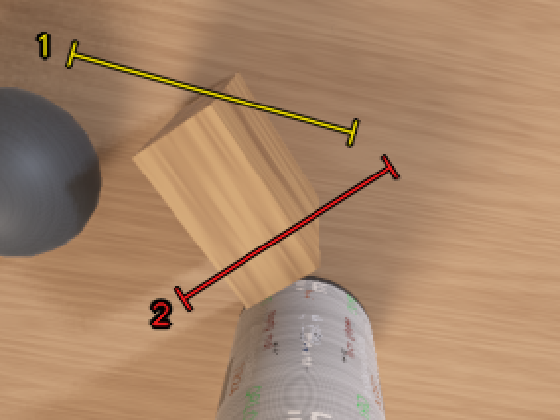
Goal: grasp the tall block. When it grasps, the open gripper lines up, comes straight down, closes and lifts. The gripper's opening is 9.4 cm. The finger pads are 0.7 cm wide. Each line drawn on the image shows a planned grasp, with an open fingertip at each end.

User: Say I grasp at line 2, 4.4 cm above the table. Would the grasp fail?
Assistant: No
